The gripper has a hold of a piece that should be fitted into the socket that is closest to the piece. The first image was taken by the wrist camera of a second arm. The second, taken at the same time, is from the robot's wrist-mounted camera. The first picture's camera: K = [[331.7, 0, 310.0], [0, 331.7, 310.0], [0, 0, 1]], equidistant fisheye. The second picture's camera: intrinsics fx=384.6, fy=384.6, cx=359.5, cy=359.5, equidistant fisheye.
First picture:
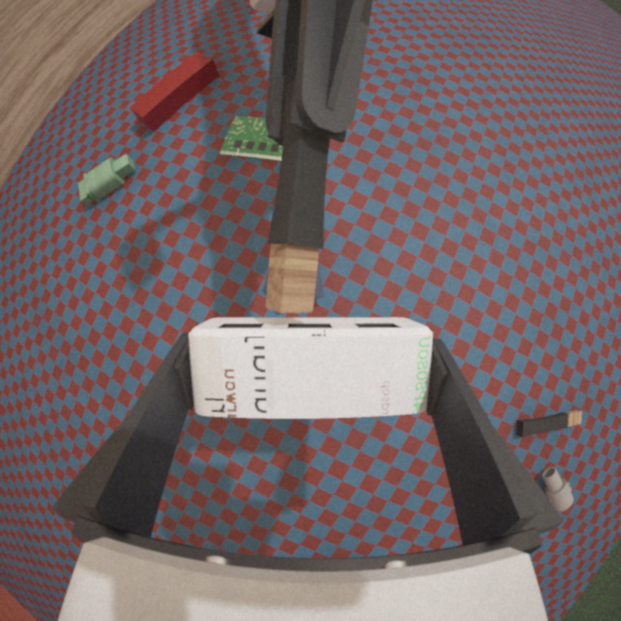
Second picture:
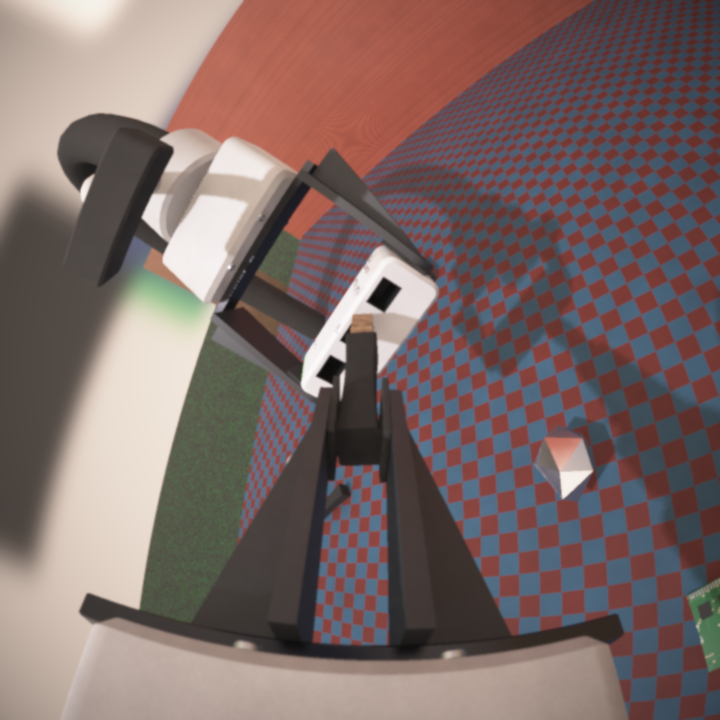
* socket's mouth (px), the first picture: (309, 325)
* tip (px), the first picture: (289, 310)
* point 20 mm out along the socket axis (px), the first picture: (309, 269)
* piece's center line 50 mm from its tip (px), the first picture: (303, 170)
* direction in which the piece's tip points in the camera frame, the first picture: [-0.10, 0.98, 0.15]
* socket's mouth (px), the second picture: (356, 334)
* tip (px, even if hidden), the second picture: (363, 325)
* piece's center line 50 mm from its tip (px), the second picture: (361, 383)
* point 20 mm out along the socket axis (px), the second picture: (359, 351)
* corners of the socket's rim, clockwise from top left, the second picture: (355, 317), (373, 327), (357, 350), (339, 340)
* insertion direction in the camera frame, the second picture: [-0.07, -0.47, 0.88]
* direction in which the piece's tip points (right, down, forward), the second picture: [0.02, -0.51, 0.86]
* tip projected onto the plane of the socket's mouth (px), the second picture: (362, 321)
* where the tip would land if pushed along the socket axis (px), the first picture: (289, 326)

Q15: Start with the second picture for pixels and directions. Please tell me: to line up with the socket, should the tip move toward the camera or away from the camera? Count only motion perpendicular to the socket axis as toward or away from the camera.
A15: away

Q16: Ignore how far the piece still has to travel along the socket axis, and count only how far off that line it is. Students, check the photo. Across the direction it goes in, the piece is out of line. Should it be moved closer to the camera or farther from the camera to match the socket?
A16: Farther

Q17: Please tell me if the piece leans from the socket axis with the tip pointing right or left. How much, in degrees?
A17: right, 6°

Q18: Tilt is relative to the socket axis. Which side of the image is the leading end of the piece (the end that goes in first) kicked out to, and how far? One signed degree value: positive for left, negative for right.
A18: -6°

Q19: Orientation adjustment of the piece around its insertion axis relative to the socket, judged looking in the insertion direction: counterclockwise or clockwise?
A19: clockwise

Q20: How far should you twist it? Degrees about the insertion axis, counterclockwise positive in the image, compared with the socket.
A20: -38

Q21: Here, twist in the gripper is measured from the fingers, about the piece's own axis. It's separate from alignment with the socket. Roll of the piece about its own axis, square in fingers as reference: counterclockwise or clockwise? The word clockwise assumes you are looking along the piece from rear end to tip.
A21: counterclockwise

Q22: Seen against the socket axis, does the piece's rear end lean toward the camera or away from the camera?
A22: away

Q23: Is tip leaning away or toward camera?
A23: toward
